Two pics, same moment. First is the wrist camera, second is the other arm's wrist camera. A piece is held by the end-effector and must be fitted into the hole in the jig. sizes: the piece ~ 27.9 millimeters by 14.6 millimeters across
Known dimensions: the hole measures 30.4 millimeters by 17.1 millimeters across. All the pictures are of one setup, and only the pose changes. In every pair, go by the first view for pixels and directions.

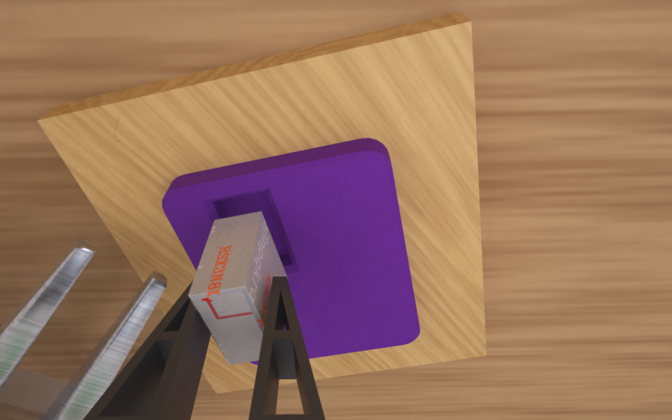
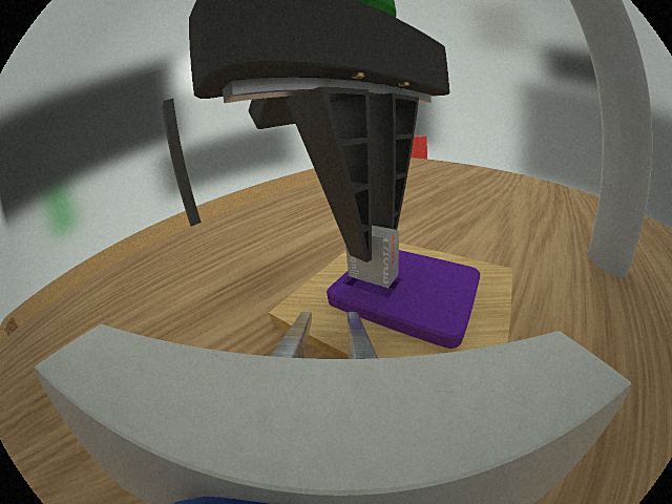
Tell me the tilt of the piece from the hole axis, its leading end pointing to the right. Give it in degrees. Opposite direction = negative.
0
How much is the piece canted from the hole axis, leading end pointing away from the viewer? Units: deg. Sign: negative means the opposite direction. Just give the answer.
0
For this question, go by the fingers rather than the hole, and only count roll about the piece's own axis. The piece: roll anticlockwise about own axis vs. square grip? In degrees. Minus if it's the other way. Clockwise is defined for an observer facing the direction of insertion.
12
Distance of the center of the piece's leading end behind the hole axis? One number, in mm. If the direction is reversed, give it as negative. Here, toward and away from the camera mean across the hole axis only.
1.0

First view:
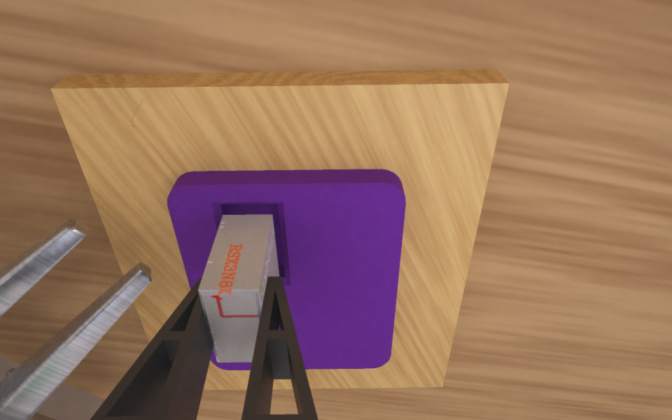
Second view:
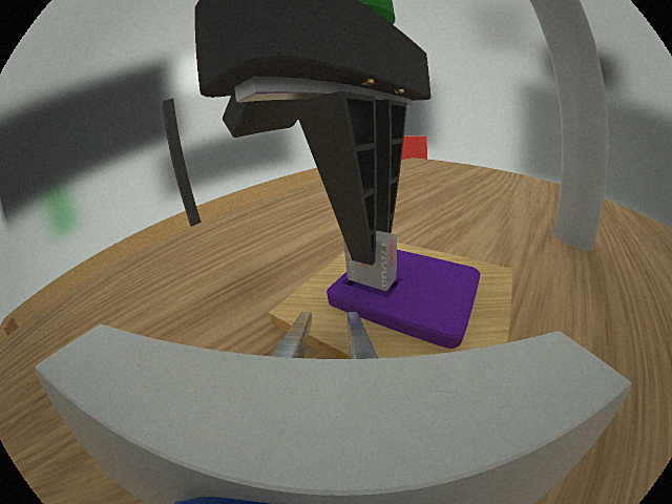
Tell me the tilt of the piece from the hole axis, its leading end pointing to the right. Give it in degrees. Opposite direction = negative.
0
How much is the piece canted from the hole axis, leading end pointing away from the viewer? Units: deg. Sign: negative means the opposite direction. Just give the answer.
0
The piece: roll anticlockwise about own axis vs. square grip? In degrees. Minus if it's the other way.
0
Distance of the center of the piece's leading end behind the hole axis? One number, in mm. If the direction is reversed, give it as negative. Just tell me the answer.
0.0
